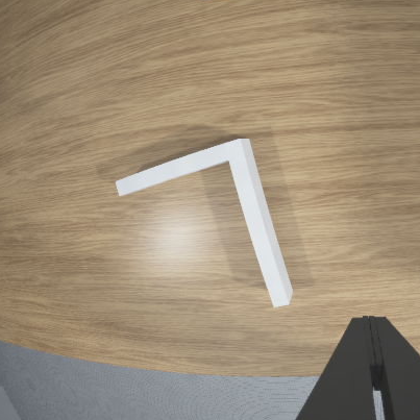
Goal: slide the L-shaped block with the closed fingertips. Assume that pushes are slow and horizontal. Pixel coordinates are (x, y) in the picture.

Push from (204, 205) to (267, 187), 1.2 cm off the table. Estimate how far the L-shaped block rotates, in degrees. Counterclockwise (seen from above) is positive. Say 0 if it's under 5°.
0

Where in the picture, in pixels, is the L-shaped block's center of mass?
(220, 199)
